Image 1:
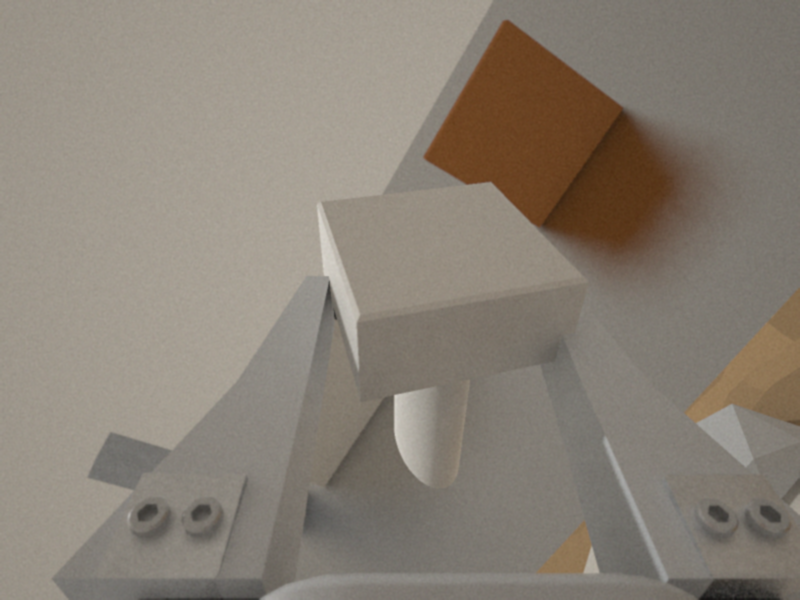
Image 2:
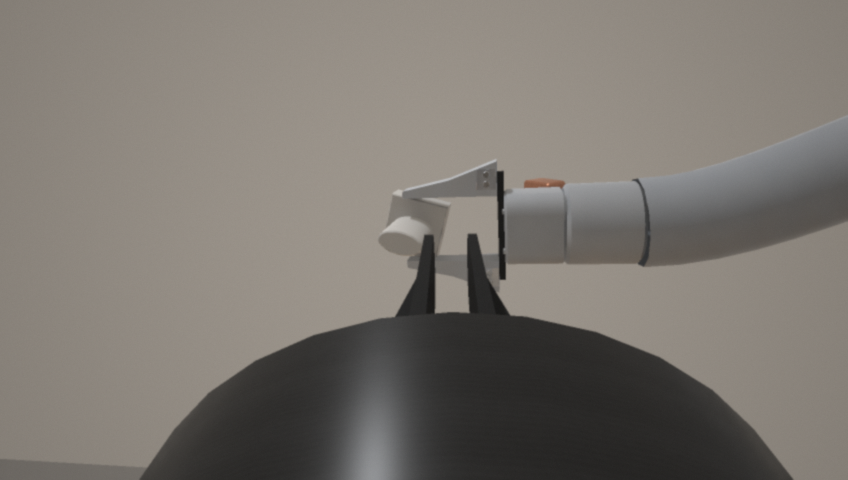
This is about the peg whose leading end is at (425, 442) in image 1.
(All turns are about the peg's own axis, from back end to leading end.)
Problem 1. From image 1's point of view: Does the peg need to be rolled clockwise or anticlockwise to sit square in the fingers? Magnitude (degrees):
16° clockwise
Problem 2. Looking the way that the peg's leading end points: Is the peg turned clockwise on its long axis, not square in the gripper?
no
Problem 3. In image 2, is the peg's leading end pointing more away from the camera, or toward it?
toward
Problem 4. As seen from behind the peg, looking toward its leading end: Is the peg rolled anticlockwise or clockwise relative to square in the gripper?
anticlockwise
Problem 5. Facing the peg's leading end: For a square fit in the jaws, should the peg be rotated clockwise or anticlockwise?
anticlockwise
